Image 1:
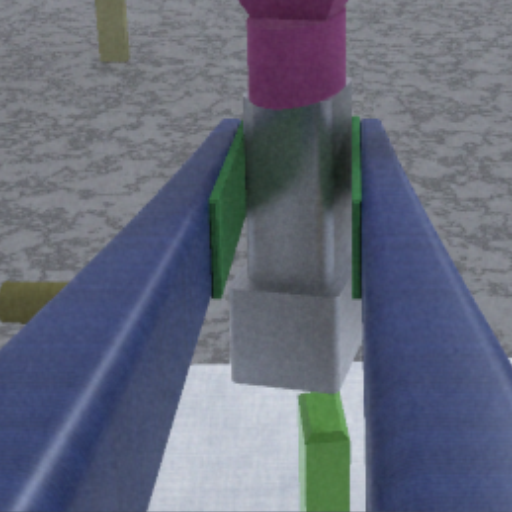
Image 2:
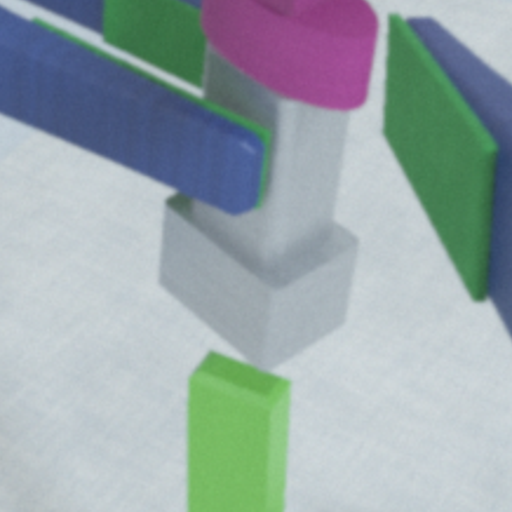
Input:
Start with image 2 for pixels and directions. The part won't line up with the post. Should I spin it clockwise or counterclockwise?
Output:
Spin it 20° counterclockwise.
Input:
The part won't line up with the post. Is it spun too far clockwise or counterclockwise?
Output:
It's spun 20° too far clockwise.
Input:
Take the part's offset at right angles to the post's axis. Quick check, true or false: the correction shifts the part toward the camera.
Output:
True
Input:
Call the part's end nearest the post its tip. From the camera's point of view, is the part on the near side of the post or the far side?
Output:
The far side.
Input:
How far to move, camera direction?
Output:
3 mm toward the camera.
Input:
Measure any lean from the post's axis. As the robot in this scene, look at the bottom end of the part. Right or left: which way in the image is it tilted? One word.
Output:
left
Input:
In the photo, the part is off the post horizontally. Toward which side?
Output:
The right side
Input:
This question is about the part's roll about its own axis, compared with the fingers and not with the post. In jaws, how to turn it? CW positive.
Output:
-12°
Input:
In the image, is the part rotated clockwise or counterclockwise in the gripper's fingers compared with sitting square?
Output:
clockwise
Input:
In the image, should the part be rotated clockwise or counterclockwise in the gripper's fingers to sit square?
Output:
counterclockwise
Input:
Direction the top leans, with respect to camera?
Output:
Toward the camera.
